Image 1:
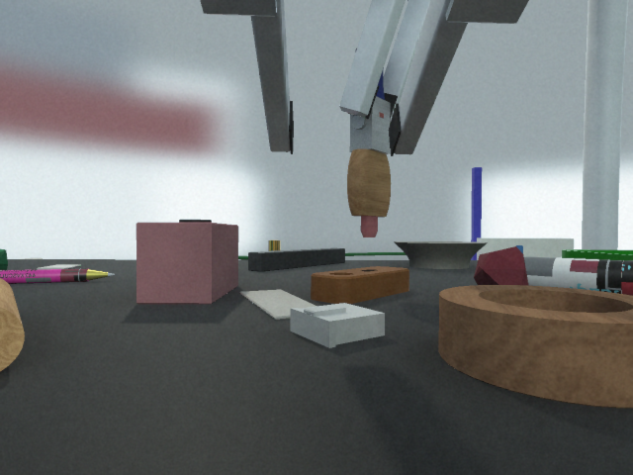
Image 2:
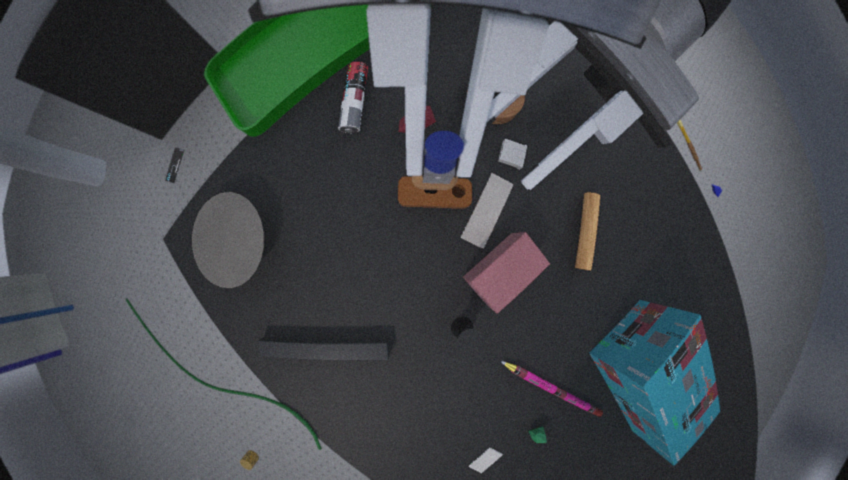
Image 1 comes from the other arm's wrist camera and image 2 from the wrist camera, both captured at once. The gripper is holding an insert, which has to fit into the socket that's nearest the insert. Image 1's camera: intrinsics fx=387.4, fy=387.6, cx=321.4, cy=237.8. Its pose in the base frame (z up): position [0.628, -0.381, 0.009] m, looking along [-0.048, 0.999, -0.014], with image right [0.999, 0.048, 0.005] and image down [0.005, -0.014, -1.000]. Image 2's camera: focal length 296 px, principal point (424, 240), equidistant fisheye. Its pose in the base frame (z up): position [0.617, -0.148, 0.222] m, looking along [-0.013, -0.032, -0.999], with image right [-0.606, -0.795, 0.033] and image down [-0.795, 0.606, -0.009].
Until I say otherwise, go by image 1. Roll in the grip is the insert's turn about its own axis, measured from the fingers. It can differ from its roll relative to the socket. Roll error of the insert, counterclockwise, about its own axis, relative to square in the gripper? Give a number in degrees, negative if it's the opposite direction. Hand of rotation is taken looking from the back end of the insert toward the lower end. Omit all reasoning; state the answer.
-1
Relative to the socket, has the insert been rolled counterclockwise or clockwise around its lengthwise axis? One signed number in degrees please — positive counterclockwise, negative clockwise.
0
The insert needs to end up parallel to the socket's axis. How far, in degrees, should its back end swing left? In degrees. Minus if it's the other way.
0
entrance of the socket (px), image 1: (369, 270)
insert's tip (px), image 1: (369, 237)
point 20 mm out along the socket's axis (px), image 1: (369, 231)
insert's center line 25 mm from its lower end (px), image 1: (369, 187)
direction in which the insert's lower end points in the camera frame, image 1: [-0.01, 1.00, 0.01]
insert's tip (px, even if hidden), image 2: (432, 186)
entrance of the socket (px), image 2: (430, 190)
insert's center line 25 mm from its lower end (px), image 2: (434, 178)
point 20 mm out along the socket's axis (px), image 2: (432, 185)
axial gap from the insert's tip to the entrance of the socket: 16.9 mm
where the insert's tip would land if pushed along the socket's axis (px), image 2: (430, 190)
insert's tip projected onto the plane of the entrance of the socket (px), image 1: (369, 270)
